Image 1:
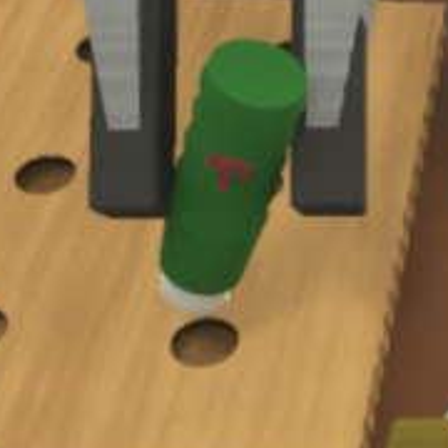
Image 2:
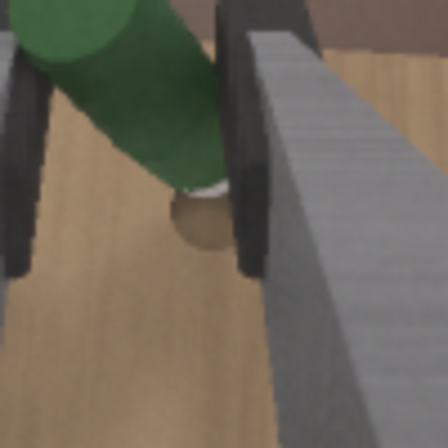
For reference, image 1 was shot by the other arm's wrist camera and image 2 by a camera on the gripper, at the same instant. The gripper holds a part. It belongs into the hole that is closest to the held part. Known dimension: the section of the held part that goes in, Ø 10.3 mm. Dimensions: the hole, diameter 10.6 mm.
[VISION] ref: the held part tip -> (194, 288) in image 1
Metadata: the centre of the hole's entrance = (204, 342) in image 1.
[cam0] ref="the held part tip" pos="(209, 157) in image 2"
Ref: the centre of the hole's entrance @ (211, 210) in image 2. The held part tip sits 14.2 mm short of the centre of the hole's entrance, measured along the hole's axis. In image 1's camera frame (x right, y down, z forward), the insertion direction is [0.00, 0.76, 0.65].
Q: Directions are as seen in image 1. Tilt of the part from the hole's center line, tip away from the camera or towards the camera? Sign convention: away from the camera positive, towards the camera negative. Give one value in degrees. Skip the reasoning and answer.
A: 9
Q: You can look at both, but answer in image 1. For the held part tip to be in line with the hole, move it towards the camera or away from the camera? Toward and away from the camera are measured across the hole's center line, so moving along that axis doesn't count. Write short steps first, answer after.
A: Image 1: tip at (194, 288), hole at (204, 342)
Image 2: tip at (209, 157), hole at (211, 210)
Let g be the gap along the axis, d the offset away from image 1's camera, and s the offset to the right in image 1
s ≈ -0.1 mm
In image 1 it looks 8.0 mm out along the axis: 0.7 g + 0.71 d = 8.0
In image 2 it looks 6.1 mm out along the axis: 0.26 g - 0.87 d - 0.42 s = 6.1
Solving: g = 14.2 mm, d = -2.7 mm
Answer: away
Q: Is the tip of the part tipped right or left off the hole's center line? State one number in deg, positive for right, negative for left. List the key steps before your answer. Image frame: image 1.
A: Tip at (194, 288)
30 mm back along its center line: (235, 147)
If it were straight, that would be at (164, 129)
The difference has a component of 66.9 px right
At about 7.55 px/mm, that's 66.9 / 7.55 = 8.9 mm
Its back end leans asin(8.9 / 30) = 17° that way, so its tip points left
Answer: -17
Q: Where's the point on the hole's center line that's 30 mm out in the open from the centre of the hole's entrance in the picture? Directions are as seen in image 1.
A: (177, 195)
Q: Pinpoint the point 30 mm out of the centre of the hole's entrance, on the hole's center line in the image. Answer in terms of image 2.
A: (222, 137)
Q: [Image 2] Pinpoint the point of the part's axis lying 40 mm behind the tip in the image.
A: (87, 13)
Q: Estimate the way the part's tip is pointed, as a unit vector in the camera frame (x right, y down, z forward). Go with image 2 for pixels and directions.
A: [0.34, 0.47, 0.82]
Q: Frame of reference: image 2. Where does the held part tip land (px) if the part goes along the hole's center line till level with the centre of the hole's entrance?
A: (205, 190)
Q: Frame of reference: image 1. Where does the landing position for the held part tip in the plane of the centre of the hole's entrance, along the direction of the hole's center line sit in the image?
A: (206, 354)
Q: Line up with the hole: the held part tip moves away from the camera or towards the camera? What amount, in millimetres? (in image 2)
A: towards, 2.5 mm
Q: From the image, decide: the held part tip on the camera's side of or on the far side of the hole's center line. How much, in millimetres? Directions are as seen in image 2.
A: far side, 2.5 mm
